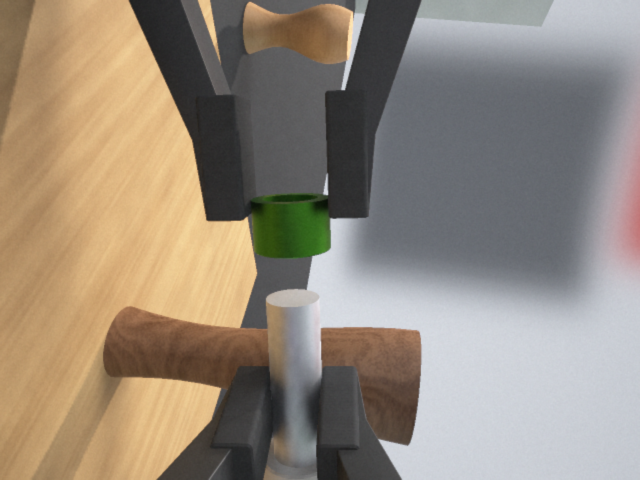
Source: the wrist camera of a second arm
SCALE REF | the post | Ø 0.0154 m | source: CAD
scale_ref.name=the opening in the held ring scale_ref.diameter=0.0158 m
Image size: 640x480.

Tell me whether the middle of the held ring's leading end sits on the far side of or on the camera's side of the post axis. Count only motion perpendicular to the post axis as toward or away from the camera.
Far side
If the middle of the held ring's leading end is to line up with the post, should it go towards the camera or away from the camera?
Towards
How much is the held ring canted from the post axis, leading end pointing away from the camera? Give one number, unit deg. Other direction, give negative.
0
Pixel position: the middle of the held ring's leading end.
(292, 248)
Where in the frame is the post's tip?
(292, 297)
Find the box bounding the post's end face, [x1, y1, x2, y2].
[265, 289, 319, 307]
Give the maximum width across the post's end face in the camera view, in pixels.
53 px
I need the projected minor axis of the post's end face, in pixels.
18 px
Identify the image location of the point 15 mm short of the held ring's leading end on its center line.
(290, 198)
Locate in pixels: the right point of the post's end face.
(319, 296)
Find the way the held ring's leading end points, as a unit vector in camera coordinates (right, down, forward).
[0.03, 0.97, 0.22]
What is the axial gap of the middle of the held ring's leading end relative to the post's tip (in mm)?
13.0 mm
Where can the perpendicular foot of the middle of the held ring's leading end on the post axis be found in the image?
(291, 253)
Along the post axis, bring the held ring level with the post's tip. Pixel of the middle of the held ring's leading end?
(294, 291)
